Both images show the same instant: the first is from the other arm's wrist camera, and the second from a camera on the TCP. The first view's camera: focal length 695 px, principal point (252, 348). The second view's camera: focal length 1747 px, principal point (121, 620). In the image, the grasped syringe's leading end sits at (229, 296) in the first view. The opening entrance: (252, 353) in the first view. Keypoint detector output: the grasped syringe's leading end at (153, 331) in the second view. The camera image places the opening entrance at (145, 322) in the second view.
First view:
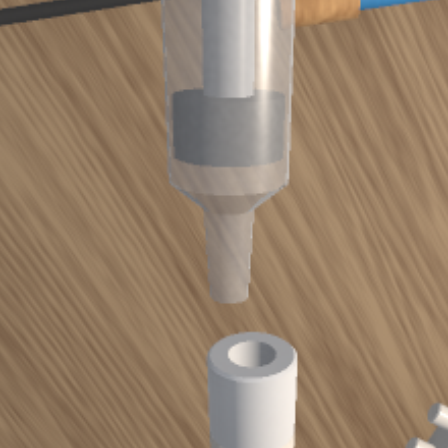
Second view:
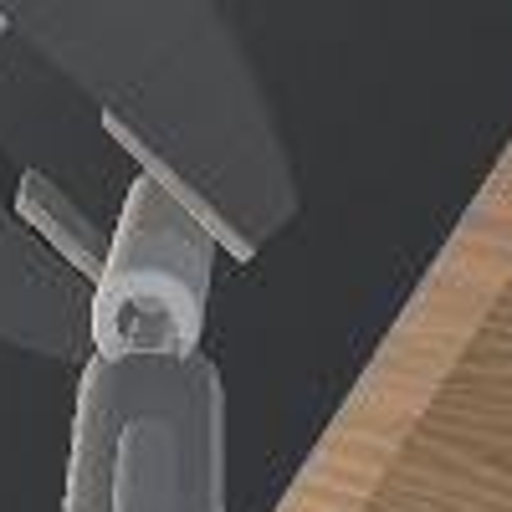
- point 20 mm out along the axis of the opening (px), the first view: (252, 196)
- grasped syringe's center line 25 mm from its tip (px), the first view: (228, 61)
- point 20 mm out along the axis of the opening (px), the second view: (126, 402)
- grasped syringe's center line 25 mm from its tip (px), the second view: (146, 462)
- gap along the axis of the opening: 8 mm
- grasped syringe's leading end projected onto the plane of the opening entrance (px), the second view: (160, 301)
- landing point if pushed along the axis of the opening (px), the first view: (230, 356)
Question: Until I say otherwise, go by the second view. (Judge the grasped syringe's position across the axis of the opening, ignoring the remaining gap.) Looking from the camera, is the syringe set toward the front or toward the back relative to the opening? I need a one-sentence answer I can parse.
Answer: It is set toward the front.
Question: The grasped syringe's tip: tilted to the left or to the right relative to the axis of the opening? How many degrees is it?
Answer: left, 4°
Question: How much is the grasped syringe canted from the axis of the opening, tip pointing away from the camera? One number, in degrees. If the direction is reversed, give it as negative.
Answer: -4
